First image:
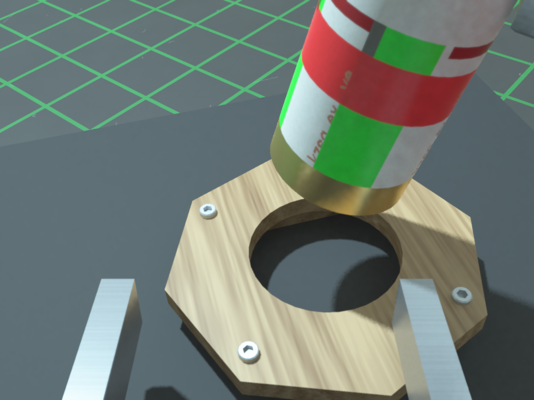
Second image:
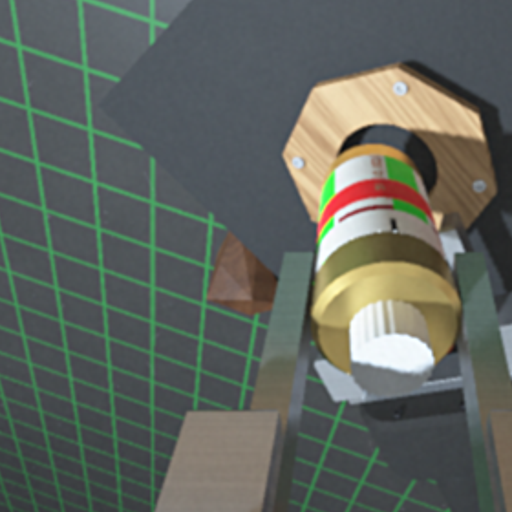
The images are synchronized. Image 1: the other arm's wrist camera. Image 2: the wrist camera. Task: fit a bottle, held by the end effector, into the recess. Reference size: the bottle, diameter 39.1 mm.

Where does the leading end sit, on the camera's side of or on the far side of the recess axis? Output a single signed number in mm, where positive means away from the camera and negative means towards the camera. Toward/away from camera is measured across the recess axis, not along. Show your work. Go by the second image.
The second image: leading end at (372, 188), recess at (386, 170)
The first image: leading end at (335, 168), recess at (324, 249)
Let g be the gap along the axis, d the offset away from the second image's camera, and s the offset to the right in the second image
s ≈ -2.6 mm
In the second image it looks 8.5 mm out along the axis: 0.54 g + 0.84 d + 0.01 s = 8.5
In the first image it looks 22.7 mm out along the axis: 0.66 g - 0.59 d - 0.46 s = 22.7
Solving: g = 26.5 mm, d = -6.9 mm
Answer: -6.9

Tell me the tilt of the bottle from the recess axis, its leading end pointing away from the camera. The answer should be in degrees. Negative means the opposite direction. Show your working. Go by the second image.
Leading end at (372, 188)
50 mm back along its center line: (380, 262)
If it were straight, that would be at (336, 273)
The difference has a component of 22.0 px towards the camera
At about 2.38 px/mm, that's 22.0 / 2.38 = 9.2 mm
Its rear end leans asin(9.2 / 50) = 11° that way, so its leading end points away from the camera
Answer: 11

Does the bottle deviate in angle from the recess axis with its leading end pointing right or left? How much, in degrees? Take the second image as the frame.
13 degrees left

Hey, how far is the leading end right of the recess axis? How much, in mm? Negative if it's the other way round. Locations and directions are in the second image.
-2.6
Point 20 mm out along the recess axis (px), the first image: (326, 201)
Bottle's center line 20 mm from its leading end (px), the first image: (361, 112)
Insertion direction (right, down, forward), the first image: [0.04, 0.72, 0.69]
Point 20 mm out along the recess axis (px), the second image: (376, 195)
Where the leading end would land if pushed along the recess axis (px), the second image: (385, 156)
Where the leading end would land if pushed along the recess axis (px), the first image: (332, 233)
